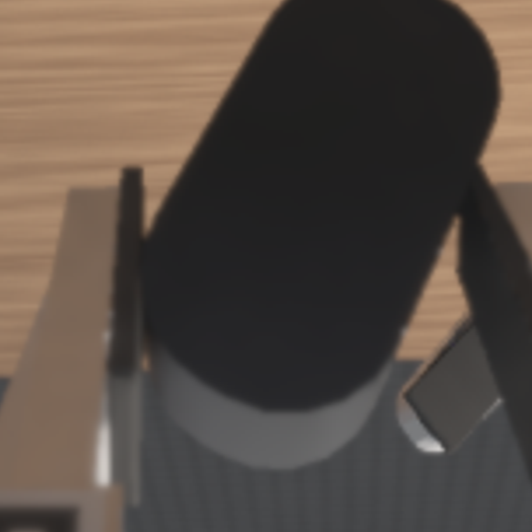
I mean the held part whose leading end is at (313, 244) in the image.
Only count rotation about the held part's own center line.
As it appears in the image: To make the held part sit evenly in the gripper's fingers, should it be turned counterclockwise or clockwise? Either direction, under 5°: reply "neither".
Counterclockwise

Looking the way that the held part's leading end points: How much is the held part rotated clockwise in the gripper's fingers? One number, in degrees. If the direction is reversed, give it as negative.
29.5
